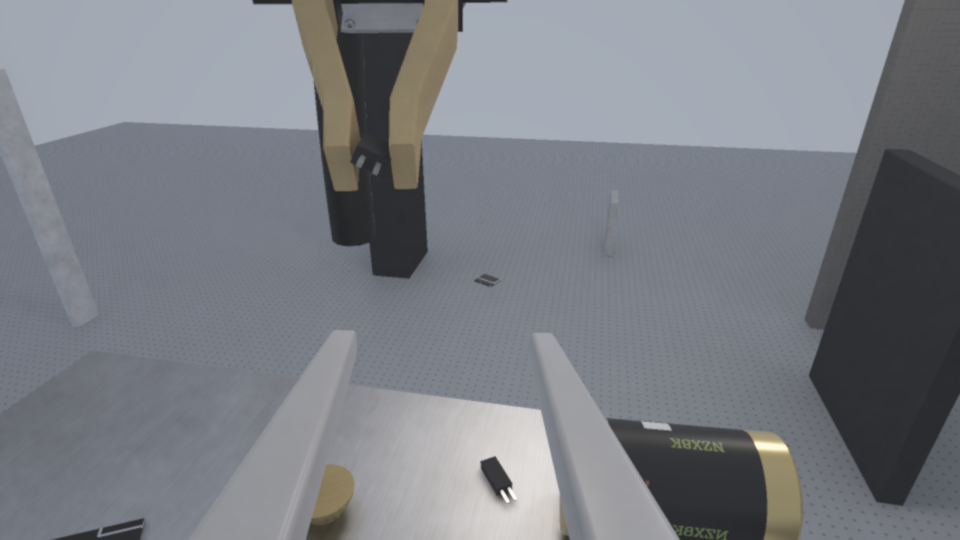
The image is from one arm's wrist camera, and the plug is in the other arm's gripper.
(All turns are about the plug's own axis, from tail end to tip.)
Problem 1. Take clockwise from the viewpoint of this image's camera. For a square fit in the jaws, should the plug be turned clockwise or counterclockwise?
Counterclockwise
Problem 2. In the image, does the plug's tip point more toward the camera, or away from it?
Toward
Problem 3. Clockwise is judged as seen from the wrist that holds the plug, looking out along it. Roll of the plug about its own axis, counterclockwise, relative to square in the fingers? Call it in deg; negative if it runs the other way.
27.6
